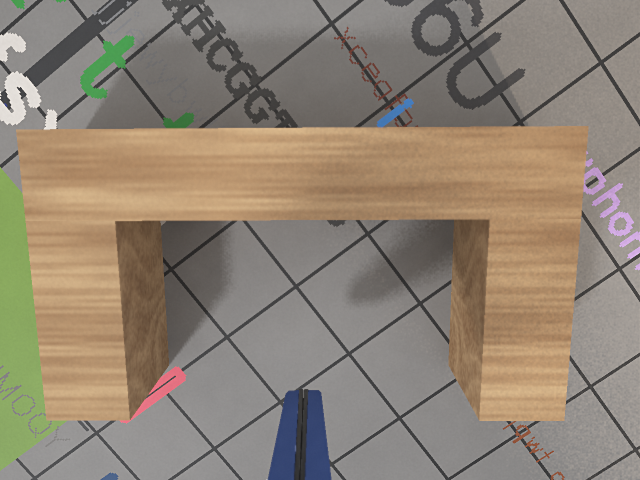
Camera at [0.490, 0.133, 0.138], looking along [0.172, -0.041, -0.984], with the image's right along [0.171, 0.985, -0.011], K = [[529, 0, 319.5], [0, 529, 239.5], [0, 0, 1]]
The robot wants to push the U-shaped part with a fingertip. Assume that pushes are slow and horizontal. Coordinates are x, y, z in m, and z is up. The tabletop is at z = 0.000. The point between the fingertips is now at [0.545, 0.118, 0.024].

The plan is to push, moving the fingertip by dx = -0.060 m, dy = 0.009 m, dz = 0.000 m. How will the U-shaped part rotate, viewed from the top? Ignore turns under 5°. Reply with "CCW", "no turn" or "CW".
no turn

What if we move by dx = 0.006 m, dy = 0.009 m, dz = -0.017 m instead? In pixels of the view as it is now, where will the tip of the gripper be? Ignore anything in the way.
[342, 381]
